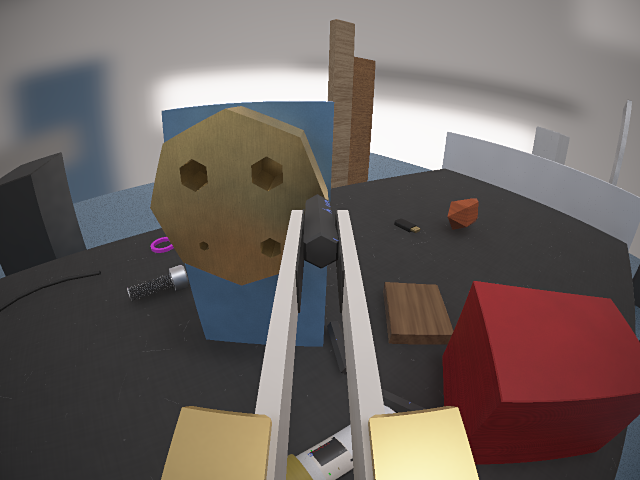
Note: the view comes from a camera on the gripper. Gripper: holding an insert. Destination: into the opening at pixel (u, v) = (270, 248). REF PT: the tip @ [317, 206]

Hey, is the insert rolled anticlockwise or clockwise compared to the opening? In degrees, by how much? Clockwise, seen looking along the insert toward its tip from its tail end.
anticlockwise, 2°
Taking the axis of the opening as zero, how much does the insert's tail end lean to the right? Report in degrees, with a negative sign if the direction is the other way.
0
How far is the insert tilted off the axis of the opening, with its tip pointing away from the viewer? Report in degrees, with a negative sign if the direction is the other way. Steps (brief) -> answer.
Tip at [317, 206]
50 mm back along its center line: [321, 250]
If it were straight, that would be at [316, 268]
The difference has a component of 17.9 px toward the viewer
At about 2.92 px/mm, that's 17.9 / 2.92 = 6.1 mm
Its tail end leans asin(6.1 / 50) = 7° that way, so its tip points away from the viewer
=> 7
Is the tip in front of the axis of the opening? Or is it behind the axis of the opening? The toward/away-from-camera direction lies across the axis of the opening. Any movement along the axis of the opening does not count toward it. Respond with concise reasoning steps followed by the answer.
Tip at [317, 206], opening at [270, 248]
Gap along the axis ≈ 8.8 mm
Pushed straight in, it lands at [317, 199]
Its miss has a component of 56.5 px toward the viewer
Scale that way ≈ 1.81 px/mm
Offset = 56.5 / 1.81 = 31.2 mm
=> in front
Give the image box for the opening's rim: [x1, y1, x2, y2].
[260, 238, 280, 257]
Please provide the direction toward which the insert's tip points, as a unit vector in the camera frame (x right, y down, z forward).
[-0.03, -0.36, 0.93]
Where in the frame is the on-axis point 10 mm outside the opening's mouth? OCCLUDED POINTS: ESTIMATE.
[267, 258]
